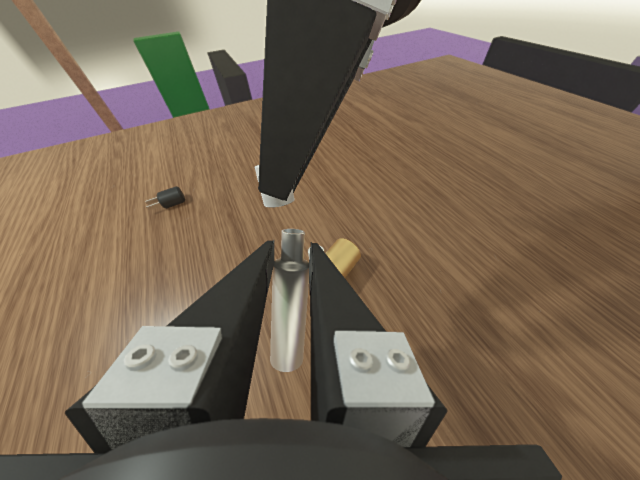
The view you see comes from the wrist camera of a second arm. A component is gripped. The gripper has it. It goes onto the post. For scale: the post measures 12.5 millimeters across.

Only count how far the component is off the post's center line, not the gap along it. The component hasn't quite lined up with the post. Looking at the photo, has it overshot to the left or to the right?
It has overshot to the left.
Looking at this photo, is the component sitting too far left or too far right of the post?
It's sitting too far left.
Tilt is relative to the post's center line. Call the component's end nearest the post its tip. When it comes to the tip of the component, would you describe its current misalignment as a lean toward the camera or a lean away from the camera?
Away
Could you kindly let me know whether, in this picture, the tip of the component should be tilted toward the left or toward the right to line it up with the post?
The tip should be tilted toward the left.
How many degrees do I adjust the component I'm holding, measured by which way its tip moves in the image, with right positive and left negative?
-14°
